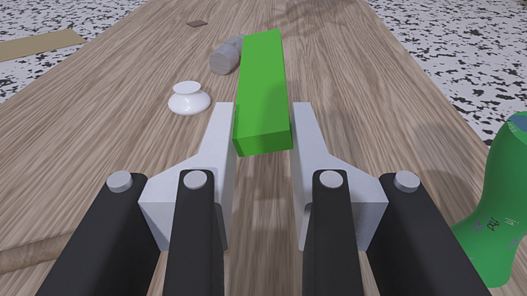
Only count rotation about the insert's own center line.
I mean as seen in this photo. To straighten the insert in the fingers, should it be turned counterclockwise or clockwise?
clockwise
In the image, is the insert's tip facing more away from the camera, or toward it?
away
